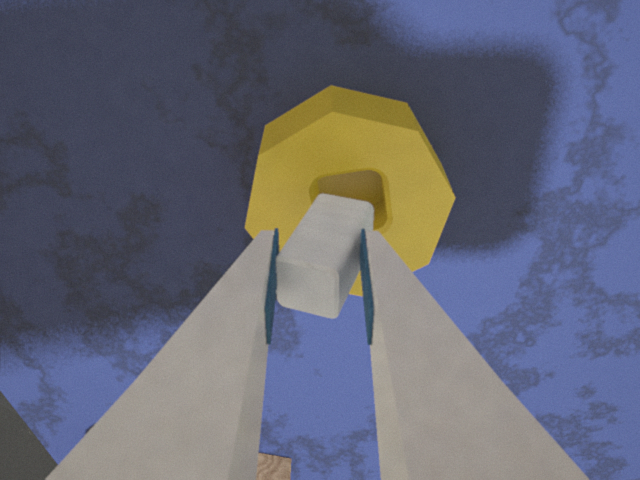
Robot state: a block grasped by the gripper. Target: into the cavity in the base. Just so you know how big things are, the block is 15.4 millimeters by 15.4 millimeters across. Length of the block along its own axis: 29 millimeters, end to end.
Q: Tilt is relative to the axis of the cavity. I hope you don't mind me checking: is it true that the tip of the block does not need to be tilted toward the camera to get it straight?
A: Yes

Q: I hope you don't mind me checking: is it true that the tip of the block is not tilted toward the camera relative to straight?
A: No

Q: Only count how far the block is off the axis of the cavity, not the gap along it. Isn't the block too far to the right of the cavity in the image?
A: No

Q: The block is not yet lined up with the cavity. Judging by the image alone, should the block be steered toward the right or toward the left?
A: Toward the right

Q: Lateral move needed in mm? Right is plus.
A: 2.0 mm

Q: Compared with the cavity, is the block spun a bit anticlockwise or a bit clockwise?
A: clockwise

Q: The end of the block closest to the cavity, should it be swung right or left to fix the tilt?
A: It should be swung left.

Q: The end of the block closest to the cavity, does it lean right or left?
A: It leans right.

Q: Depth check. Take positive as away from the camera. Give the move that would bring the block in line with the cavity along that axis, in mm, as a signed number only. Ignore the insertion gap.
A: +1.6

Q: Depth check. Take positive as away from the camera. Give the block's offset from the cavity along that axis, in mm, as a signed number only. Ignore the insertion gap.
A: -1.6
